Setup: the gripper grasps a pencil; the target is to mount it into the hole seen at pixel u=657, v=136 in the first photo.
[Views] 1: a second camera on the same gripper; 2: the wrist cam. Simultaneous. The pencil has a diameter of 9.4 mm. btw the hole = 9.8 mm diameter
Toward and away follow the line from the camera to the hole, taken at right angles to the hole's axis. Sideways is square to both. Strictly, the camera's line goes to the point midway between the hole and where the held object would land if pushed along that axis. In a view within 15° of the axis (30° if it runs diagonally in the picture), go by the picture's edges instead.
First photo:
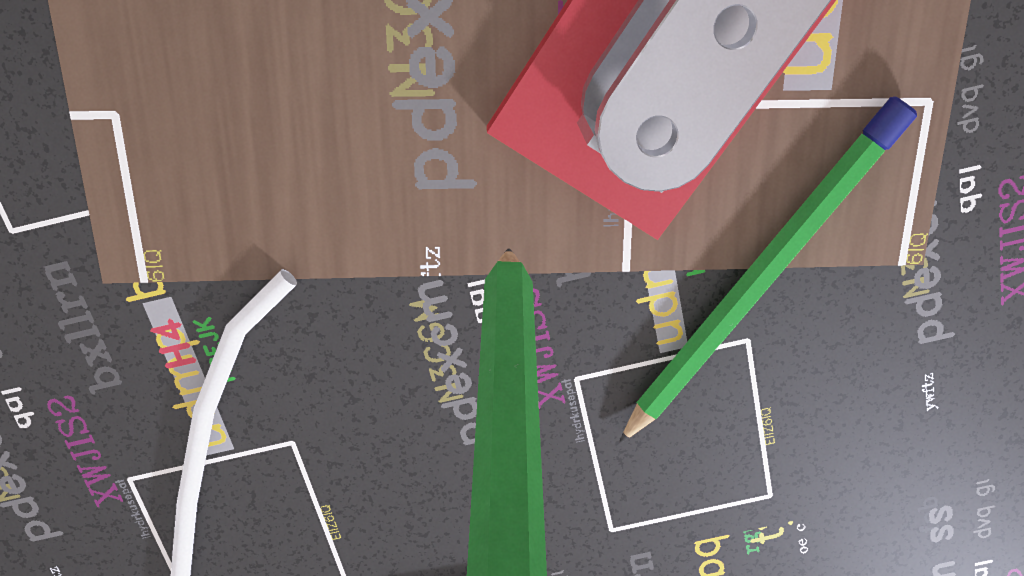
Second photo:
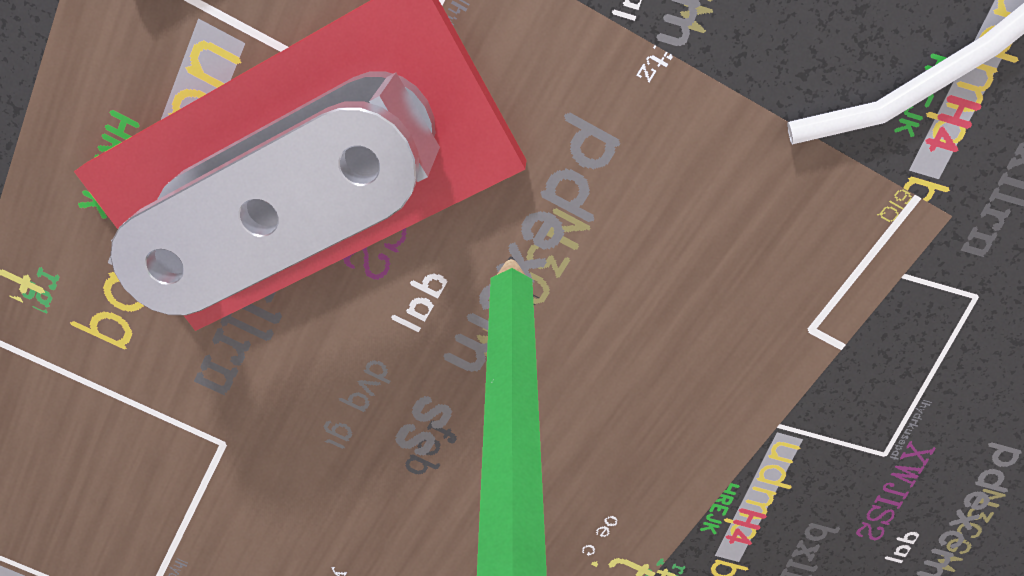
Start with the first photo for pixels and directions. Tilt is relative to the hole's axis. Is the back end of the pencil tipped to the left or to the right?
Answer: left

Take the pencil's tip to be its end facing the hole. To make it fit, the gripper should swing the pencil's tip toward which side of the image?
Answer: Left

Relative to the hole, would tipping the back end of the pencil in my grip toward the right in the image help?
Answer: Yes

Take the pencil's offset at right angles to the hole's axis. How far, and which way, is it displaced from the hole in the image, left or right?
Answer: 40.3 mm left
